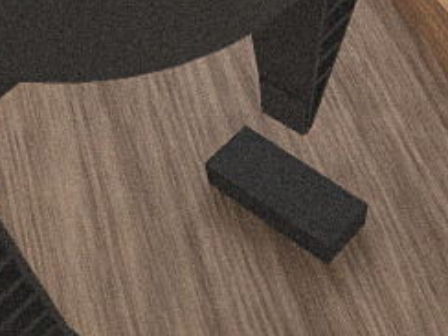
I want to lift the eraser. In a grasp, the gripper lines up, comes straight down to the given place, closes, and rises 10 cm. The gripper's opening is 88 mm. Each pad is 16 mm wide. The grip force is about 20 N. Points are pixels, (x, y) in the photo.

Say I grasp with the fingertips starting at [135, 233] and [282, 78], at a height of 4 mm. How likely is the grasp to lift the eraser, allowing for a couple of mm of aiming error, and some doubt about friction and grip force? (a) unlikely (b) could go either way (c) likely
b
